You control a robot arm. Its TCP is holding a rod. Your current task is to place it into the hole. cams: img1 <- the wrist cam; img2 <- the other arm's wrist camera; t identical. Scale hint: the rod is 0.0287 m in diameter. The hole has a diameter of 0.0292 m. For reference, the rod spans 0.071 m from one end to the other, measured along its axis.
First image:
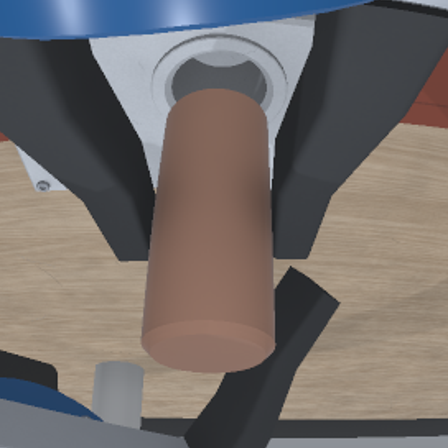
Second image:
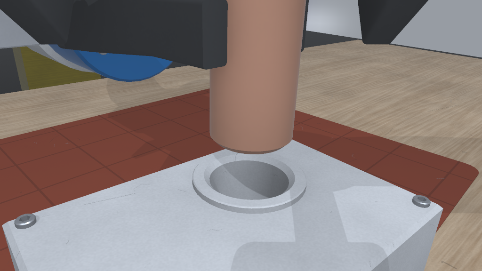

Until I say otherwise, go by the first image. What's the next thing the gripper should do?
It's lined up and straight, so guide it straight in.
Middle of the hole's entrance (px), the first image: (218, 92)
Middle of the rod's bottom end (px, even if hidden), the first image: (217, 122)
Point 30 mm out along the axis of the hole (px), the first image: (215, 160)
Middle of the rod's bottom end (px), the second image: (250, 138)
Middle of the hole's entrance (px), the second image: (249, 174)
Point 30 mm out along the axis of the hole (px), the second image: (253, 95)
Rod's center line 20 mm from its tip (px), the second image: (253, 82)
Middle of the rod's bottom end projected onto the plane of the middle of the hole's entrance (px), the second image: (249, 174)
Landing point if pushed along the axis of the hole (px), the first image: (218, 92)
